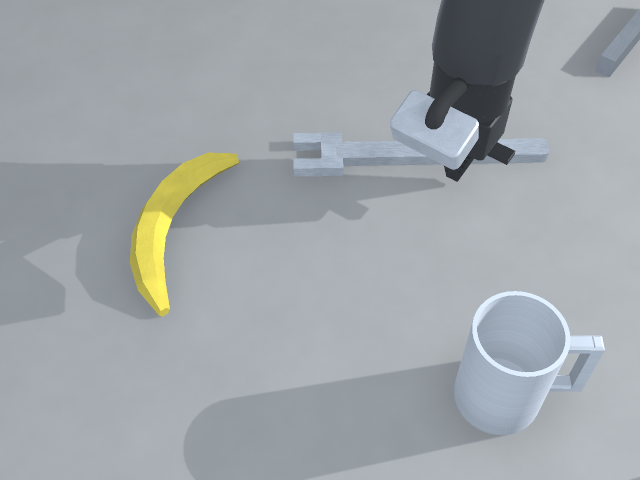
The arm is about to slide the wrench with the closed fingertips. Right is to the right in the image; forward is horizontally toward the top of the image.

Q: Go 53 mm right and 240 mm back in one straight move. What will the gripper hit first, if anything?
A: The mug
